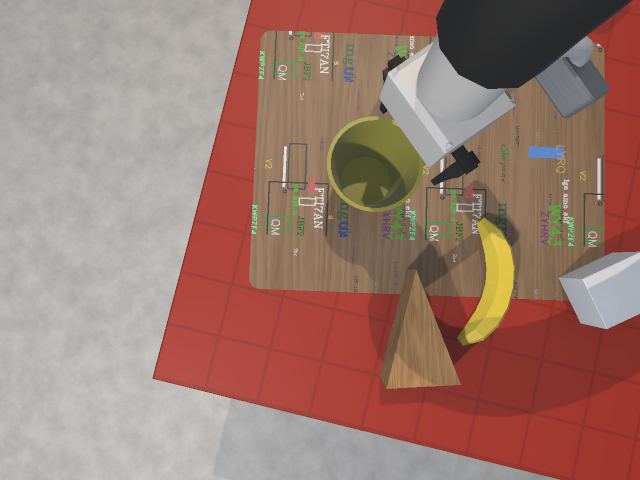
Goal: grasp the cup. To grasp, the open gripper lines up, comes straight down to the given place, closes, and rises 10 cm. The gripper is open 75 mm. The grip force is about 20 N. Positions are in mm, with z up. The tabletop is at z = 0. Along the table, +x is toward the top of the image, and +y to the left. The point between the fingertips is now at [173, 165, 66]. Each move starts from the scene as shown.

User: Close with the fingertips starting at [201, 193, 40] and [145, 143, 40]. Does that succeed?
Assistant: No

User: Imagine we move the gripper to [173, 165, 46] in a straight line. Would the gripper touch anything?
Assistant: No.
